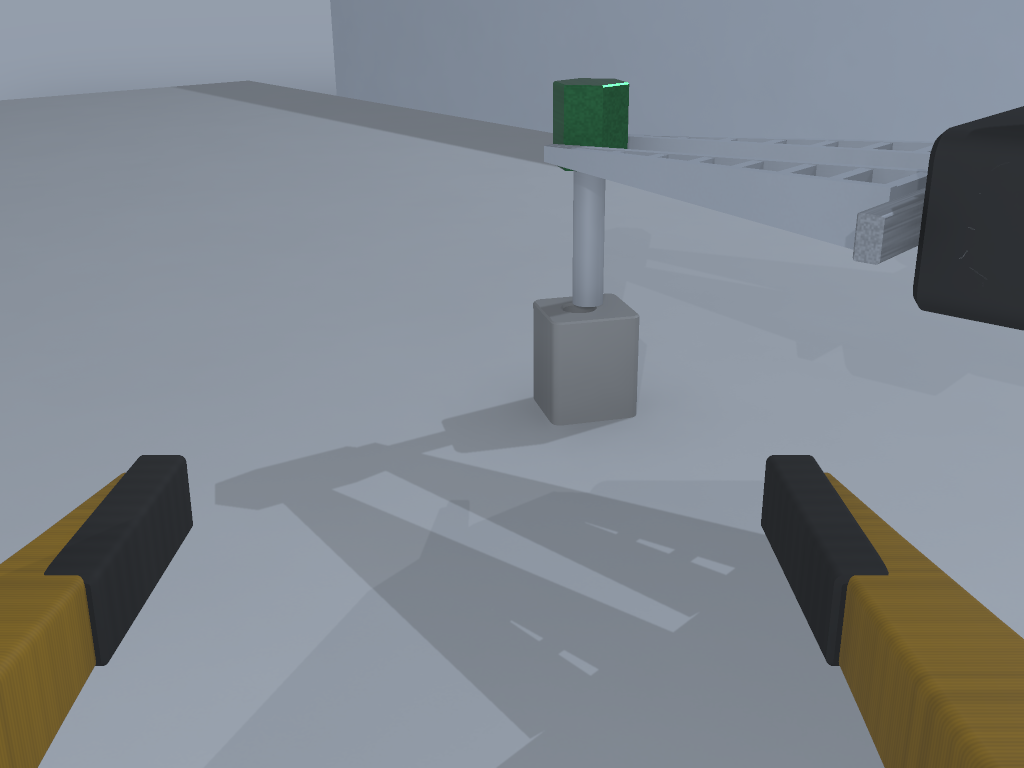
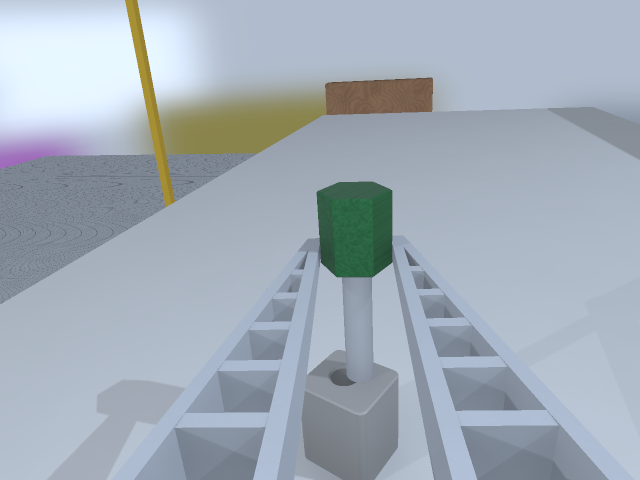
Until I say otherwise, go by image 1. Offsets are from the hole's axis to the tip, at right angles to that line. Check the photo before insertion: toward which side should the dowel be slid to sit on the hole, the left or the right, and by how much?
The left, 2.9 mm

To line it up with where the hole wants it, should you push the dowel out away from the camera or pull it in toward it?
Pull in

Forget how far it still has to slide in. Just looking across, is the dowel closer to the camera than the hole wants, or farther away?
farther away

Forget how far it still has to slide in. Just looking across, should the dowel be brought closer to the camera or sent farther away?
closer
